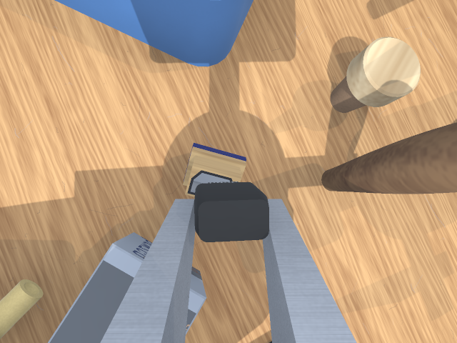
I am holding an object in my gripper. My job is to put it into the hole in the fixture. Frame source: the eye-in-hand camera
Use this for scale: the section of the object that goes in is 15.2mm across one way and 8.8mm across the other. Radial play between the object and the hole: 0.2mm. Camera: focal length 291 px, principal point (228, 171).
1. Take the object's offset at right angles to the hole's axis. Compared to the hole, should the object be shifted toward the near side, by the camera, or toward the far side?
Toward the far side, 2 mm.
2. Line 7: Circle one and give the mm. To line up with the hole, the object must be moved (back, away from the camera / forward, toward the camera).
Back, away from the camera, 2 mm
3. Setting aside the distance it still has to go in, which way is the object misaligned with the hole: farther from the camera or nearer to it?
Nearer
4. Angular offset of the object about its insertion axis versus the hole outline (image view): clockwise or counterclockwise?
counterclockwise
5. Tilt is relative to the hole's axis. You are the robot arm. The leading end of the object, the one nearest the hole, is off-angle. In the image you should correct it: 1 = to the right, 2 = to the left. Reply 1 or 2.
1
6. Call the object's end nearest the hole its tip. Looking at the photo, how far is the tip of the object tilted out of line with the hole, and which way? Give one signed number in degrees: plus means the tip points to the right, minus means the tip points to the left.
-4°
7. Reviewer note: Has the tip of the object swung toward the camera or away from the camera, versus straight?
The tip has swung 18° away from the camera.
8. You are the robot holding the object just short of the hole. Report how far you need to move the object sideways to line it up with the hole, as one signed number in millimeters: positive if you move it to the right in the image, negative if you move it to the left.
-4 mm
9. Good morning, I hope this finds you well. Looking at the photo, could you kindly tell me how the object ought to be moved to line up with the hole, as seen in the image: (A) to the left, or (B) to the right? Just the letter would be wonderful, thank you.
A
